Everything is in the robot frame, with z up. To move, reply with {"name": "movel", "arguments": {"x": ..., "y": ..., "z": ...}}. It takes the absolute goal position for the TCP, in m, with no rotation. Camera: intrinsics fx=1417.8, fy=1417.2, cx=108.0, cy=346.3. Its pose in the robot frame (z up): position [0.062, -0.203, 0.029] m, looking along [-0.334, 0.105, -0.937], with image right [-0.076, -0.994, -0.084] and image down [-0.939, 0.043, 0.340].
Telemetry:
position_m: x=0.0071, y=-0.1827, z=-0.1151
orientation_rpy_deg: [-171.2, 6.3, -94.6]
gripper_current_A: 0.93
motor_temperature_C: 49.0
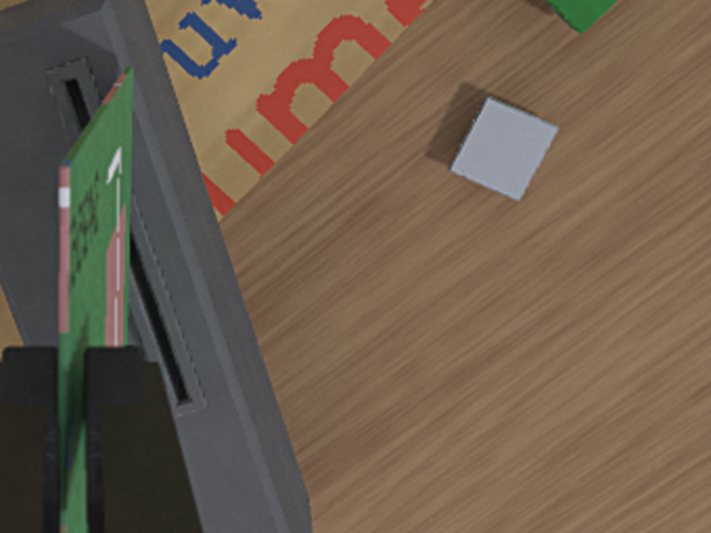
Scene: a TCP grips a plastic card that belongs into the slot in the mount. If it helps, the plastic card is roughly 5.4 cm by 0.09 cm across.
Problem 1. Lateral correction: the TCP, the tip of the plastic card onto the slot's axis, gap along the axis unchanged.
{"name": "movel", "arguments": {"x": 0.0057, "y": -0.1828, "z": -0.1151}}
